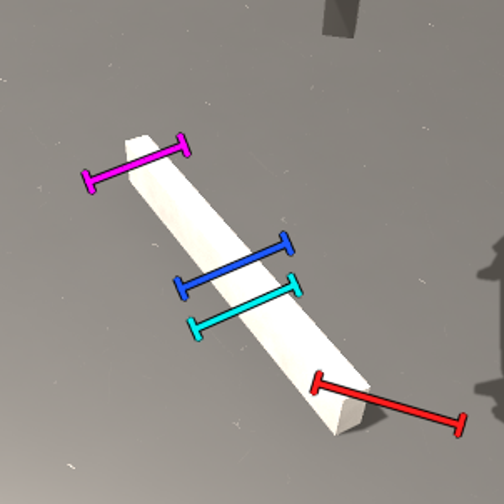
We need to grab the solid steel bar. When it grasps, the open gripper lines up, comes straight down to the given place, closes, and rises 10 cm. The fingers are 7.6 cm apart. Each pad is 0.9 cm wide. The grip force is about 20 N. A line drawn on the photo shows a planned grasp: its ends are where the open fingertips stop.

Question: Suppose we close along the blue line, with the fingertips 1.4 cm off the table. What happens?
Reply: It's held firmly, and lifts cleanly.
